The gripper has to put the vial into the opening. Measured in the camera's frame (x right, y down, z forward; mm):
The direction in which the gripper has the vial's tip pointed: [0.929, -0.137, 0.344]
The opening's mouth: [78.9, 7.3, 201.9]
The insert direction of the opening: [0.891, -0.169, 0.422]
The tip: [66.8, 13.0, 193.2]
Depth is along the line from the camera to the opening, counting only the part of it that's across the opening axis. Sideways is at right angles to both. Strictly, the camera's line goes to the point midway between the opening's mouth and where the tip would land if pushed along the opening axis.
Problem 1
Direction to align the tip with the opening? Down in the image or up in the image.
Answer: up
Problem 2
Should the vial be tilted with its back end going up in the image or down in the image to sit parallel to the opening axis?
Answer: down
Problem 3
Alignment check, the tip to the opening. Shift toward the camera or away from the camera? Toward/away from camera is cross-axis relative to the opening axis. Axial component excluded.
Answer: away
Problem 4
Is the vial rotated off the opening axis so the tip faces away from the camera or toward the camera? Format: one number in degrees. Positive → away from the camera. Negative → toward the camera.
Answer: -4.4
